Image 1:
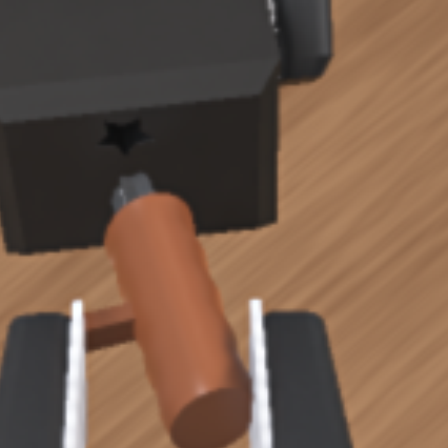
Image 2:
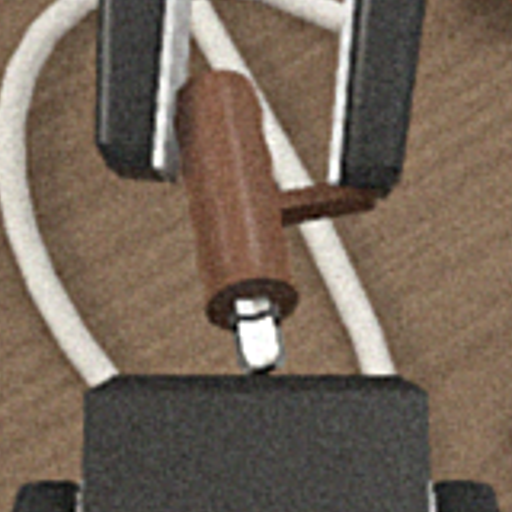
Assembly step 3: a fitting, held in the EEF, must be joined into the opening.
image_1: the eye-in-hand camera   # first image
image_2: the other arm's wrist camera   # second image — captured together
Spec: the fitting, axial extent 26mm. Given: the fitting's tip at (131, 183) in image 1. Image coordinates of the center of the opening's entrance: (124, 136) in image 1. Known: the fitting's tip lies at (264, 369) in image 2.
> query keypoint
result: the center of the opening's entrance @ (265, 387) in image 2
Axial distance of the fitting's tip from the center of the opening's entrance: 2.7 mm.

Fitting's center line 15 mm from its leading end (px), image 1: (176, 313)
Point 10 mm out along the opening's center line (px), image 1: (135, 221)
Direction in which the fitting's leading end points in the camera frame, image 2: [0.17, 0.95, -0.26]
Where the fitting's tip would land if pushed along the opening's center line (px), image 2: (264, 399)
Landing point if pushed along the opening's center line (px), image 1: (128, 161)

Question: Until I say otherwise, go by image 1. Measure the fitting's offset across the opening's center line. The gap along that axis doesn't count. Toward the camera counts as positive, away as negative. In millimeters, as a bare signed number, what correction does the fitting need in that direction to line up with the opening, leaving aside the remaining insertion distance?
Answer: 3.7

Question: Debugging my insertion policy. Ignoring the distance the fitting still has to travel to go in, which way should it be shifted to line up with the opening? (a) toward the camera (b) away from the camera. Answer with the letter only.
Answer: a

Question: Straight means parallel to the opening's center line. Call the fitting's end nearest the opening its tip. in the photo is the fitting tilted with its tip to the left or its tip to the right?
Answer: left

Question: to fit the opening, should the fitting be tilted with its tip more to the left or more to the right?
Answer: right

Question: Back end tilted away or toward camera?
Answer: away

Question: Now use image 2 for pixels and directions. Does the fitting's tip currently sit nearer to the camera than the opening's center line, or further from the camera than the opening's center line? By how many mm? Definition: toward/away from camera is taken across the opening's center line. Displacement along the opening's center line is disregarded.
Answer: 3.7 mm further
